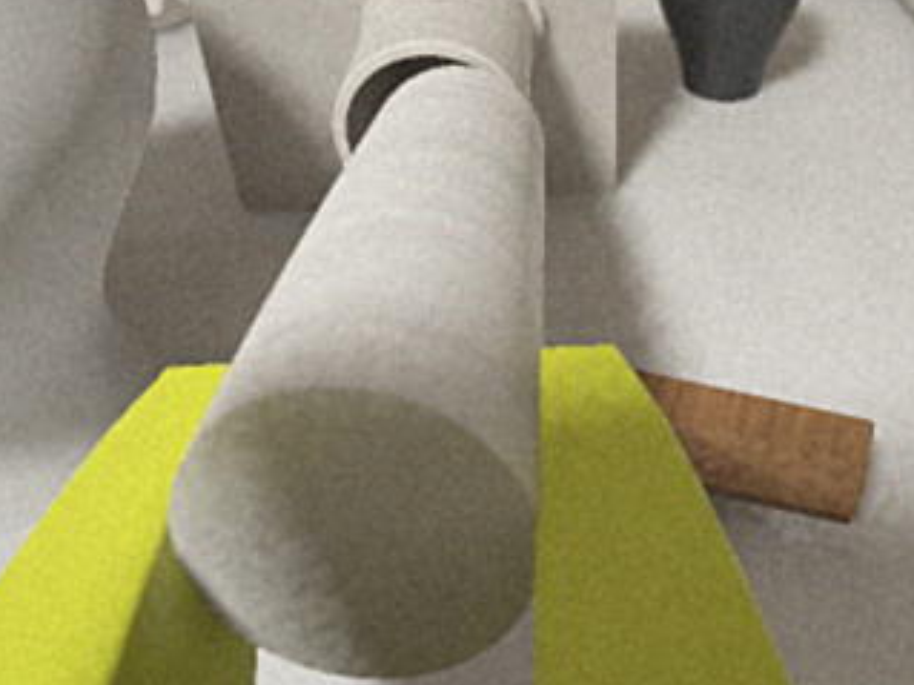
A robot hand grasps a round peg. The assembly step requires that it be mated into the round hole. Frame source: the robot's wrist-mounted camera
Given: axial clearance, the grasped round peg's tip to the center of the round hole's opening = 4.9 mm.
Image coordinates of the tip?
(458, 150)
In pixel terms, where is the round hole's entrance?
(429, 131)
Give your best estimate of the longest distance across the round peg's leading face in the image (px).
173
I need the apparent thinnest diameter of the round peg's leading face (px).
163
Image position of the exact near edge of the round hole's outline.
(442, 55)
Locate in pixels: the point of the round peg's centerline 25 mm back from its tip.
(442, 204)
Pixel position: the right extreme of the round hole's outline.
(513, 145)
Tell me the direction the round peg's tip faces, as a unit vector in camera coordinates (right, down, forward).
[-0.05, -0.56, 0.83]
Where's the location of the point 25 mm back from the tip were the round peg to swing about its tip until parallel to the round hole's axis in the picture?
(444, 242)
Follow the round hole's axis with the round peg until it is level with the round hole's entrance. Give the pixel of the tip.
(460, 135)
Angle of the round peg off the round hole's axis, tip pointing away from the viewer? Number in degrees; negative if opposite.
13
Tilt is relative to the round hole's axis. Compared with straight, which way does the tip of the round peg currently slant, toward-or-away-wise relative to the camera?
Away from the camera
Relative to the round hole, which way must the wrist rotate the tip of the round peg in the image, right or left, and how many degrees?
Left, 3 degrees
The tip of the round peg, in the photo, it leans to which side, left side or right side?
right
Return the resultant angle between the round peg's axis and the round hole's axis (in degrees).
14
